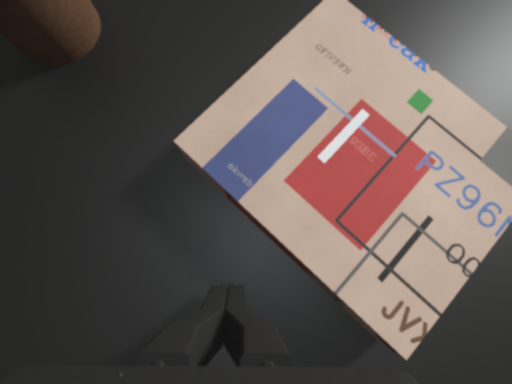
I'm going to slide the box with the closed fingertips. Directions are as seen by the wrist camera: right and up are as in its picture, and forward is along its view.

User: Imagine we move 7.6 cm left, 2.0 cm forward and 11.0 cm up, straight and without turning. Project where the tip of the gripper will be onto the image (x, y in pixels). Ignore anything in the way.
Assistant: (106, 109)

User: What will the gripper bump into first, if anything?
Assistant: Nothing

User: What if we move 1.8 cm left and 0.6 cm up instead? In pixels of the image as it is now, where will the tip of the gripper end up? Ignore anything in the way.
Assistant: (195, 289)

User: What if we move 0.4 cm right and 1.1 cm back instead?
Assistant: (234, 307)

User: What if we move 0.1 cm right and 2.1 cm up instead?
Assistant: (229, 262)
